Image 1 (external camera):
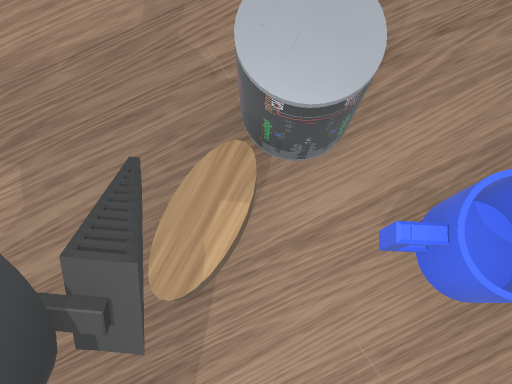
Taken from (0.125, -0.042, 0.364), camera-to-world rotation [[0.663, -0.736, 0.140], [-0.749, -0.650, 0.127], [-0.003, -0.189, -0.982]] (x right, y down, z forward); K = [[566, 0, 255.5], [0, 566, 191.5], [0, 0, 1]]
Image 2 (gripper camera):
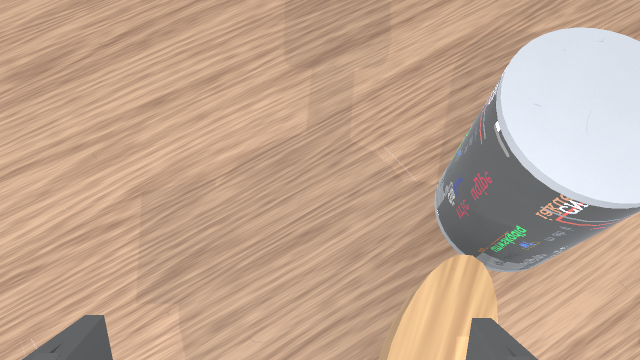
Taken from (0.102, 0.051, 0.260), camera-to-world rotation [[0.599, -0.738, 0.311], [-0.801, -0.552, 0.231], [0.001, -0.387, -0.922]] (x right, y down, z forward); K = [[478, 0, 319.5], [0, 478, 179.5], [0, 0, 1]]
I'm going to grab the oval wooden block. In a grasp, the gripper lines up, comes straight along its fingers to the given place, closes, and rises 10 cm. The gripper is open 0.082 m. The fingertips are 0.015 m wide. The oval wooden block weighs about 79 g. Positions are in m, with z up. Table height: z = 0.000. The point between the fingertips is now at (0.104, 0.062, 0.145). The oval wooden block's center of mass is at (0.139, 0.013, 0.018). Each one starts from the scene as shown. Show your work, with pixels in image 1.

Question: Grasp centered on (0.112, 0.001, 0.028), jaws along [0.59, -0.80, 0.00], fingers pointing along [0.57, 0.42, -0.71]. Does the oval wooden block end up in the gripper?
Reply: Open fingertips: (119, 262) and (257, 274)
Their height above the table: 0.028 m
Way in: clear.
The fingers overlap it by 0.019 m from their tips.
Width at the pads: 0.040 m
Once gripped, the pads press on it about 15° from head-on.
Weight: about 79 g
Center of mass: (206, 222)
The pads can hold that.
Answer: Yes.

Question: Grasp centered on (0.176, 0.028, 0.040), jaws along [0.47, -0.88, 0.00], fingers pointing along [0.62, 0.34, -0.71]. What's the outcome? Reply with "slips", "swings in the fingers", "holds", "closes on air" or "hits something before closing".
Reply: Open fingertips: (158, 139) and (293, 170)
Their height above the table: 0.040 m
Way in: clear.
The fingers overlap it by 0.002 m from their tips.
They meet a corner or a slope.
That's too steep for friction to hold.
Answer: slips

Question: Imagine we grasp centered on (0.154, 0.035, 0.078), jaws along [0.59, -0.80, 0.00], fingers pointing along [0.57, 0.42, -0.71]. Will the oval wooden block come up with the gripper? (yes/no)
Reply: Open fingertips: (105, 152) and (262, 165)
Their height above the table: 0.078 m
Way in: clear.
Between the pads: nothing. They close 0.051 m to the side of it.
Answer: no

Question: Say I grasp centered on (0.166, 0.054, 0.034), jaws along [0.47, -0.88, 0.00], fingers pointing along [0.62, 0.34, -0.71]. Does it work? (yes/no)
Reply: Open fingertips: (117, 125) and (249, 155)
Their height above the table: 0.034 m
Way in: a finger hits the oval wooden block at (250, 174).
Answer: no

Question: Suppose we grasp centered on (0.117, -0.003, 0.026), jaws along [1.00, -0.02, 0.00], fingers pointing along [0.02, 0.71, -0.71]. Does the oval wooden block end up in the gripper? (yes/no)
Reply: Open fingertips: (150, 318) and (246, 216)
Their height above the table: 0.026 m
Way in: a finger hits the oval wooden block at (246, 214).
Answer: no
